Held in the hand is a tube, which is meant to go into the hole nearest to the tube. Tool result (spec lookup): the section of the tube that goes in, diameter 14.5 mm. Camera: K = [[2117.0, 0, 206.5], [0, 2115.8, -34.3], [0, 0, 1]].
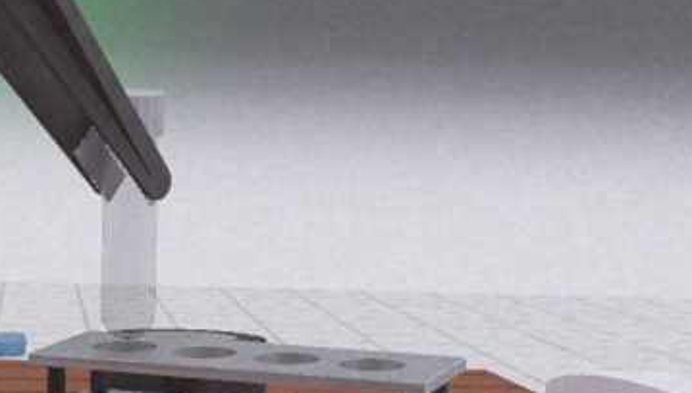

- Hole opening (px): (125,346)
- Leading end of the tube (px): (127,338)
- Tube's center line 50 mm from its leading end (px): (130,151)
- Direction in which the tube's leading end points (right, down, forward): [-0.02, 1.00, 0.04]
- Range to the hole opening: 56.8 cm
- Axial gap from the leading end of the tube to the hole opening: 1.4 mm
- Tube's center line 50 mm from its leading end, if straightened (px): (127,150)
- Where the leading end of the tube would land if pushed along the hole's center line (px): (127,343)
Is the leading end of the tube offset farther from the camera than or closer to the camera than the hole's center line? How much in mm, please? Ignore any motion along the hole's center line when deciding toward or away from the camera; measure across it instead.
Can't tell exactly from this view: probably between 2.0 mm farther and 14.0 mm farther. I'd look again from closer, or from another side.
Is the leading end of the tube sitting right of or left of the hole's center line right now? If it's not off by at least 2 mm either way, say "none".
none
